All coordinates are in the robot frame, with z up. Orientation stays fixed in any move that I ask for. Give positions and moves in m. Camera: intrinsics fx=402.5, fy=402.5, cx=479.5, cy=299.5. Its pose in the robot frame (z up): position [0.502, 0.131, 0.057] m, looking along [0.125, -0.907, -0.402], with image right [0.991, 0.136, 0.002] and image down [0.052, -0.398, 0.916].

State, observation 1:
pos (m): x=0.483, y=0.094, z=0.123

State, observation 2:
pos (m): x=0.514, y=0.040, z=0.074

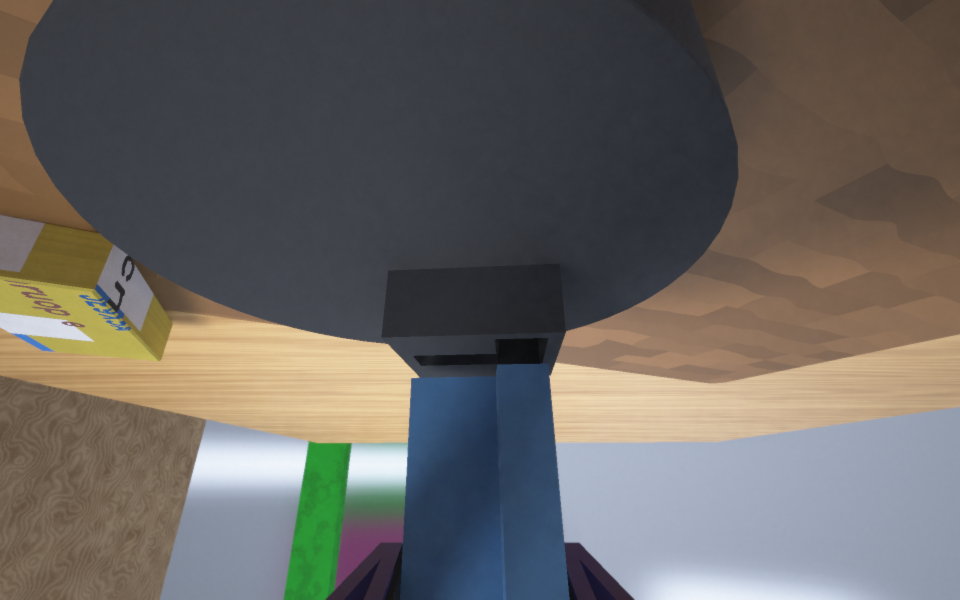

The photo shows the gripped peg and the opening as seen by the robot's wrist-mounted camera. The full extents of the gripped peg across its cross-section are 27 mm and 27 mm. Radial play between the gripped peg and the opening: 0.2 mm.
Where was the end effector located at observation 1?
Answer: x=0.483, y=0.094, z=0.123

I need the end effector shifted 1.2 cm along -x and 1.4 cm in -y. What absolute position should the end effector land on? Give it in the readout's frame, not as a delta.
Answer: x=0.502, y=0.026, z=0.074
